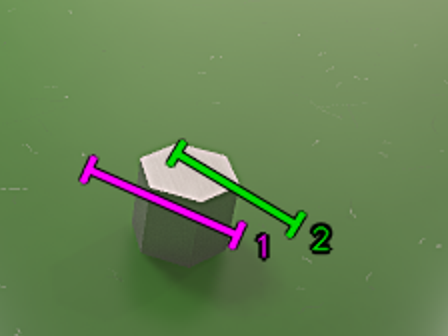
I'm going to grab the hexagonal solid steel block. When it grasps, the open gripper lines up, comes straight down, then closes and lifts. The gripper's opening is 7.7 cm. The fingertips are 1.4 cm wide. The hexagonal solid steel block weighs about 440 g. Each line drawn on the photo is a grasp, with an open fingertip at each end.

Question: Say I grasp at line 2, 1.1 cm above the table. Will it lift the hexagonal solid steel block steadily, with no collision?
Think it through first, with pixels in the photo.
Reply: Open fingertips: [176, 153] and [296, 224]
Way in: clear.
Between the pads: nothing. They close 1.0 cm to the side of it.
Answer: No.
